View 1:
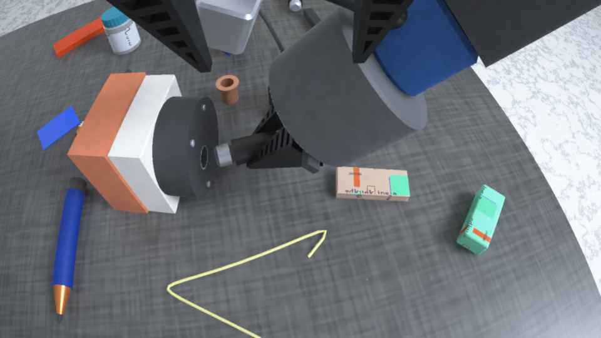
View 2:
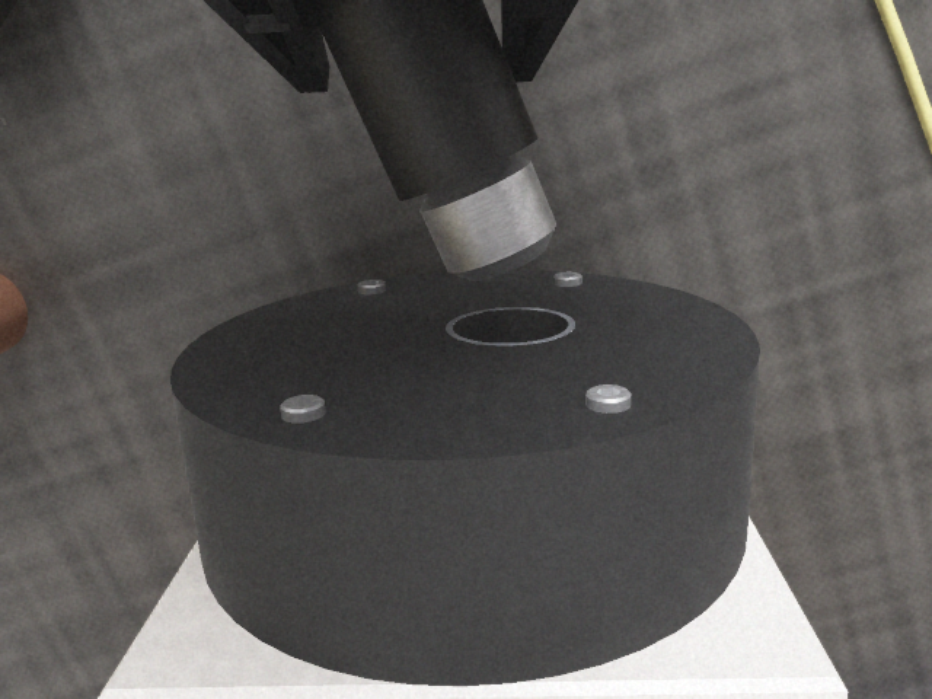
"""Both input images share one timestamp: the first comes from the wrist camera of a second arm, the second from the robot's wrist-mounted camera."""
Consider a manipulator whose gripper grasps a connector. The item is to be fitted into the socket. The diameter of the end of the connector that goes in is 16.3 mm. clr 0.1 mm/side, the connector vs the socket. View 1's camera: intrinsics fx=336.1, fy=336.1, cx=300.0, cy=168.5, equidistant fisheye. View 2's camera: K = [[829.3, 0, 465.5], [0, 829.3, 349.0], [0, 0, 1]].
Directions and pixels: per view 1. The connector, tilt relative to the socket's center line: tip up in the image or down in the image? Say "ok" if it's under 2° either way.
down
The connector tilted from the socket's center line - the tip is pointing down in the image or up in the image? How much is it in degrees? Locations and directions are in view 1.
down, 17°
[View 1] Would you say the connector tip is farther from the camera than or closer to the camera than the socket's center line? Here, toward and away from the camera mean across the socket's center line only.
closer
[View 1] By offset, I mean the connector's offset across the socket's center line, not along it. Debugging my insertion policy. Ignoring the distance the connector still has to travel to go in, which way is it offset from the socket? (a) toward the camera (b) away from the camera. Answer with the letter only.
a
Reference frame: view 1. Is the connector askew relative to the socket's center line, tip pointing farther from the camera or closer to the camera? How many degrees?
closer, 13°
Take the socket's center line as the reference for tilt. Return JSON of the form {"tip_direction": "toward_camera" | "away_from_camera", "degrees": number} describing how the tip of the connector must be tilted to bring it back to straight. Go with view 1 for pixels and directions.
{"tip_direction": "away_from_camera", "degrees": 13}
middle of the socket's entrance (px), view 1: [204, 157]
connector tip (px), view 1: [215, 157]
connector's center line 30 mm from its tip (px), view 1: [253, 148]
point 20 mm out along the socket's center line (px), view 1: [229, 158]
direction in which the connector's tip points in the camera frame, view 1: [-0.95, 0.24, -0.19]
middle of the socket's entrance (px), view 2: [510, 325]
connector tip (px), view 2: [508, 262]
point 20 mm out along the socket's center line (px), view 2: [505, 184]
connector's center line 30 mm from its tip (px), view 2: [417, 52]
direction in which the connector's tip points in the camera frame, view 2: [0.40, 0.87, 0.27]
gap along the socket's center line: 9.3 mm
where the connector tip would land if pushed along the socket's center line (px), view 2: [510, 327]
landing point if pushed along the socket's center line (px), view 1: [204, 156]
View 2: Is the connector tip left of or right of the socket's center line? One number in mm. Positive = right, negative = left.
0.0
